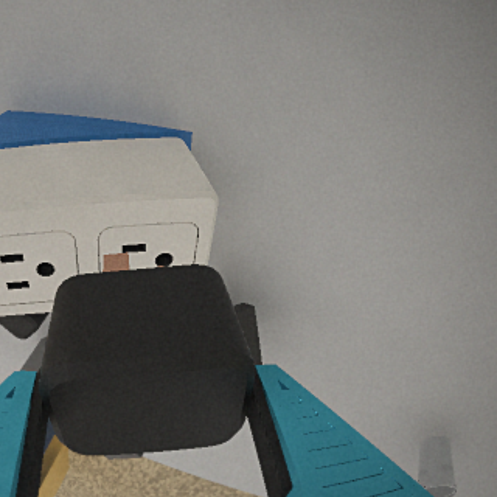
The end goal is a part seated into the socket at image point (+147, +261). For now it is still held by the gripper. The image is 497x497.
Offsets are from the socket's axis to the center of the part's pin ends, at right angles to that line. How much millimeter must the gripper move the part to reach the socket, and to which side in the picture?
3.8 mm to the right
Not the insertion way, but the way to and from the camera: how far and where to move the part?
22.2 mm farther from the camera
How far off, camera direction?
22.2 mm too close to the camera.
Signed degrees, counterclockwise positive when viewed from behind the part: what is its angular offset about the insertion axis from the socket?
+4.8
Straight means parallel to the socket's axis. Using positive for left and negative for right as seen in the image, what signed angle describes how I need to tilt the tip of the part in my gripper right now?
3.8°
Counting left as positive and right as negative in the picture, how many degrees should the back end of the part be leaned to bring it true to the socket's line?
-3.8°
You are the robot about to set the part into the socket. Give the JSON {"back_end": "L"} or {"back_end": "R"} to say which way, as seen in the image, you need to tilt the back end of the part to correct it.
{"back_end": "R"}
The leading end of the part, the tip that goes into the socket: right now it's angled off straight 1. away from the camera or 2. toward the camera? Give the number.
1
